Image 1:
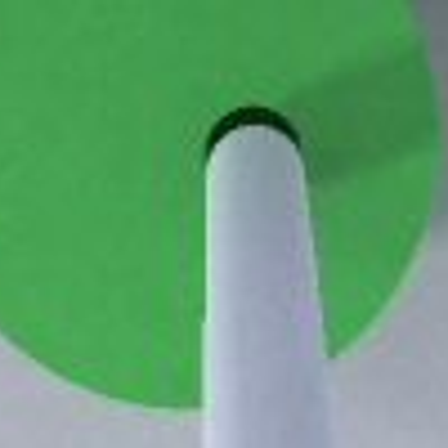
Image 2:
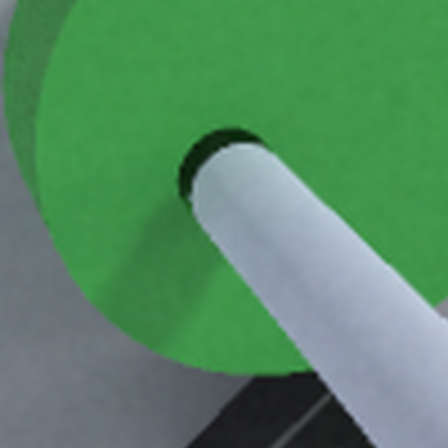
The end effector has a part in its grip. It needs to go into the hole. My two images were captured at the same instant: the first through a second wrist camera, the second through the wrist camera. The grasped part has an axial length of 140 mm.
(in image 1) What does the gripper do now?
It's lined up and straight, so push it straight in.
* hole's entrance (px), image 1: [253, 159]
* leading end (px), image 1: [255, 178]
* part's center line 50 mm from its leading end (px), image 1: [265, 364]
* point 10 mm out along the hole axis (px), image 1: [256, 190]
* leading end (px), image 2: [238, 192]
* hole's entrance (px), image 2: [226, 177]
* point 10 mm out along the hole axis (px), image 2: [246, 200]
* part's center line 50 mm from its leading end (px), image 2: [374, 342]
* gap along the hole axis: 6.3 mm
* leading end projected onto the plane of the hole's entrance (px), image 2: [226, 177]
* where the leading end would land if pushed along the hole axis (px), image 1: [254, 159]
